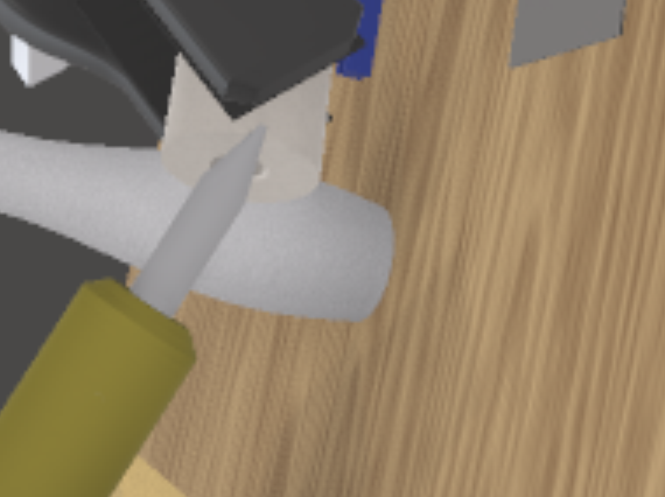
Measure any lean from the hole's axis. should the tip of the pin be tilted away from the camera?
yes
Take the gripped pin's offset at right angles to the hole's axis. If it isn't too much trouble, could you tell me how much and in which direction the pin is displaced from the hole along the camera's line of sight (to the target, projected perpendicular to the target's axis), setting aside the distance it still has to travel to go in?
11.6 mm toward the camera
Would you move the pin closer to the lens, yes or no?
No
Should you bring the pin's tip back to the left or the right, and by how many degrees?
The left, 24°
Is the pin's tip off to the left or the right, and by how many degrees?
The right, 24°
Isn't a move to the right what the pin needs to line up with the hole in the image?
No
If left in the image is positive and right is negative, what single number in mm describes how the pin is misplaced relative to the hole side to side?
-1.9 mm
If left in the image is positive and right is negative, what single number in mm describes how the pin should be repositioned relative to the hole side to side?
+1.9 mm
